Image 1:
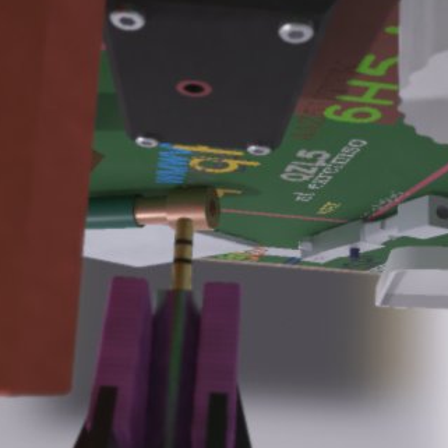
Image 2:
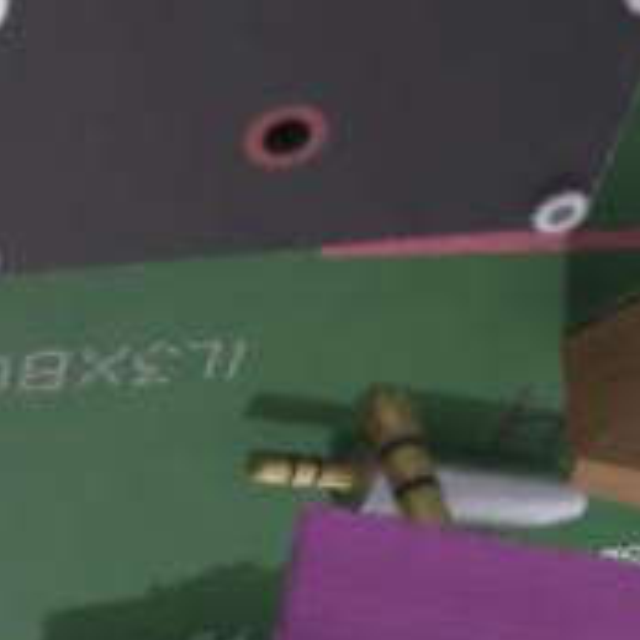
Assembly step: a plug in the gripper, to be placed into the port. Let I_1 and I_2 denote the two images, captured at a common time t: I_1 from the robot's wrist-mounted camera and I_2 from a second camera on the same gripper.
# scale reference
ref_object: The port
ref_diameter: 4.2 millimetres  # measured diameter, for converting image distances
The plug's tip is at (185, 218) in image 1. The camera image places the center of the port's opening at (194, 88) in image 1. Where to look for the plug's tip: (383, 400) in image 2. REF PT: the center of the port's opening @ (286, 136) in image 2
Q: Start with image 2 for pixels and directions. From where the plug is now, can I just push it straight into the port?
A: Yes. It's lined up and straight, so guide it straight in.
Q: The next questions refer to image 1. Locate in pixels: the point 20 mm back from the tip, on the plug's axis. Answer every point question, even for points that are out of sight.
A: (178, 325)
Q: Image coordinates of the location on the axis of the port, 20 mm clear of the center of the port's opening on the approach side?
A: (187, 189)
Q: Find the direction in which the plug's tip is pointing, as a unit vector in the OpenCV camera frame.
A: [0.06, -0.99, 0.13]
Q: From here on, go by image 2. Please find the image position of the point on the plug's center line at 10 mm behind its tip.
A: (426, 516)
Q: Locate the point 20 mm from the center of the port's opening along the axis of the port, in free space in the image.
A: (360, 339)
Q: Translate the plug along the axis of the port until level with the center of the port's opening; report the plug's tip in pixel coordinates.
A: (286, 136)
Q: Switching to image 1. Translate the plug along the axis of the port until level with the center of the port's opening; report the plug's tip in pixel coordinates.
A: (194, 88)
